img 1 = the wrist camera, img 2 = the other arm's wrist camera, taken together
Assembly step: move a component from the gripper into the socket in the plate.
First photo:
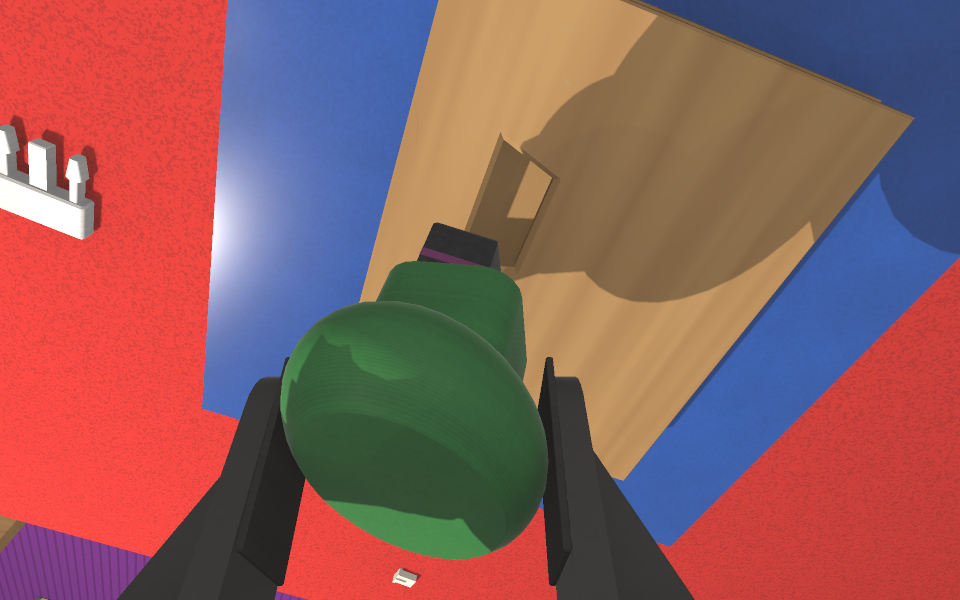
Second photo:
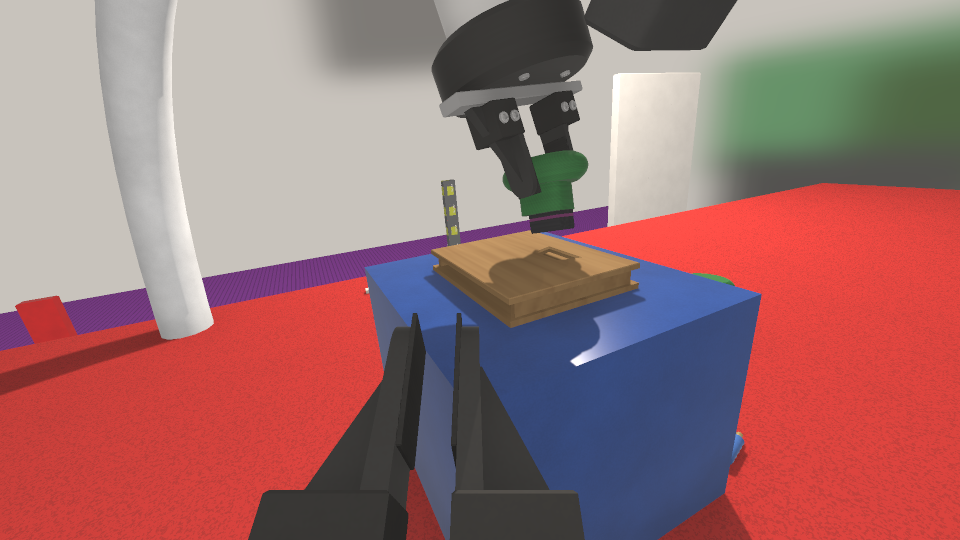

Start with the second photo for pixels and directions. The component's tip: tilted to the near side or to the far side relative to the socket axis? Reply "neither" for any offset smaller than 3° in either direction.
near side

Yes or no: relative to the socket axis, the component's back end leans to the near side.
no

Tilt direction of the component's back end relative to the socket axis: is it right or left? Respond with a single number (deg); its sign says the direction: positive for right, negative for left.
-6

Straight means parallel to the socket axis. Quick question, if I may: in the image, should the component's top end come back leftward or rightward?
It should come back 6° rightward.

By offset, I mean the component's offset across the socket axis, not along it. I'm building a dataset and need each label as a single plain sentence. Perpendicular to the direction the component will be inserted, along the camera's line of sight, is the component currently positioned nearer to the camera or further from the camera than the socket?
It is positioned further from the camera.

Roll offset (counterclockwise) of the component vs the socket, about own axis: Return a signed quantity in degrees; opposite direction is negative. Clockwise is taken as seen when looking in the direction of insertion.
23

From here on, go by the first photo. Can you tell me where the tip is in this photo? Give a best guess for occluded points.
[475, 279]

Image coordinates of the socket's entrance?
[505, 218]

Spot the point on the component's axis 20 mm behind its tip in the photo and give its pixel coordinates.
[443, 374]

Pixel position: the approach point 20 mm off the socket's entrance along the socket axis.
[498, 277]

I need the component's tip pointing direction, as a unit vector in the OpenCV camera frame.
[0.22, -0.72, 0.66]

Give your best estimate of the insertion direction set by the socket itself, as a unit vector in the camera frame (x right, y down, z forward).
[0.09, -0.56, 0.82]

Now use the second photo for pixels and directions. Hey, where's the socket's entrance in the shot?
[555, 253]

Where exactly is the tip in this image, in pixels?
[550, 231]

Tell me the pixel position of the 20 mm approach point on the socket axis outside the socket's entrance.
[555, 216]

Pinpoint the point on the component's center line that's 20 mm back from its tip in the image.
[545, 194]

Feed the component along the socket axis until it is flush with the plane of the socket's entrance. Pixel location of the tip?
[550, 249]

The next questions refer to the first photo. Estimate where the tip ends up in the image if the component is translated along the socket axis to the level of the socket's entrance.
[480, 248]

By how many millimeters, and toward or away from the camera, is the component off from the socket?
6.9 mm away from the camera.

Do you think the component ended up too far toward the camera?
No

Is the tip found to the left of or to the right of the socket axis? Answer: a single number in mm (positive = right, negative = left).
-3.6

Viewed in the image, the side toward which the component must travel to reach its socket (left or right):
Right
